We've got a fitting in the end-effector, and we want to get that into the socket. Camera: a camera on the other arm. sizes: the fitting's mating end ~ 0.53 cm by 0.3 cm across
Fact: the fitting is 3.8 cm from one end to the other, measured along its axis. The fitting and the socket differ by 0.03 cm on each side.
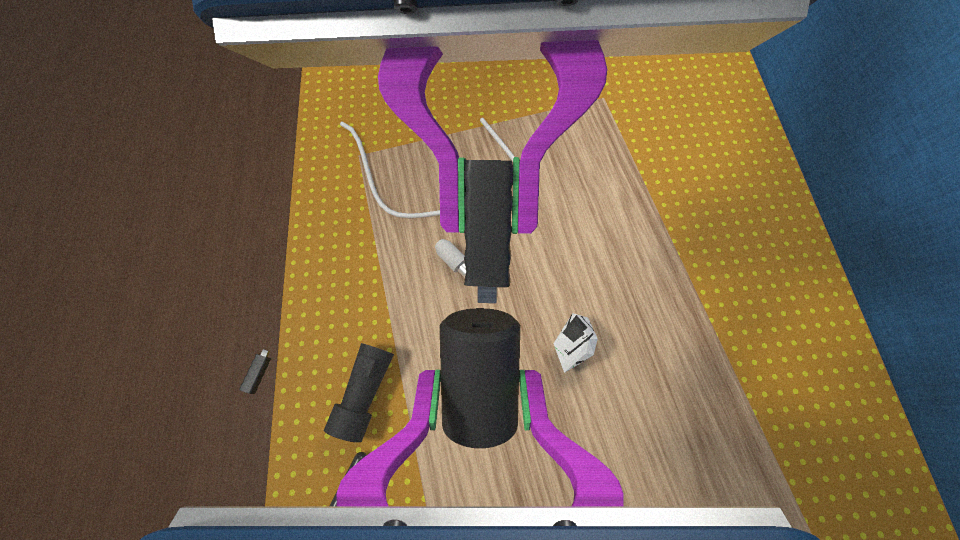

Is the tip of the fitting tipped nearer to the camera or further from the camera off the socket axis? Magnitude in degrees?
0°
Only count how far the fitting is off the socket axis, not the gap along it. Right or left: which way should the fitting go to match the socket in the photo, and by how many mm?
Left, 1.4 mm
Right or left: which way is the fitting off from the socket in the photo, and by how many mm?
Right, 1.4 mm
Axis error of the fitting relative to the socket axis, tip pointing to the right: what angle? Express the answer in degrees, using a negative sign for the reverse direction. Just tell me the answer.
-1
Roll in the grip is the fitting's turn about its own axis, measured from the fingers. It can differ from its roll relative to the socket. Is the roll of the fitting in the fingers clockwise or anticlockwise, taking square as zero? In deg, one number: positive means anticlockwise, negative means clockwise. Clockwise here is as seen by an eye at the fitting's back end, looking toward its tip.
0
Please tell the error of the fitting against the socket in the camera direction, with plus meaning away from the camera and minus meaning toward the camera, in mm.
-7.4 mm
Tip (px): x=487, y=301
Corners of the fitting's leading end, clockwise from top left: x=478, y=299, x=497, y=300, x=496, y=303, x=477, y=302
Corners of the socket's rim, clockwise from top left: x=473, y=322, x=492, y=322, x=492, y=327, x=472, y=327
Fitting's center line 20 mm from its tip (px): x=488, y=231
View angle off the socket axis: 68°
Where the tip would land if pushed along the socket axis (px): x=487, y=334
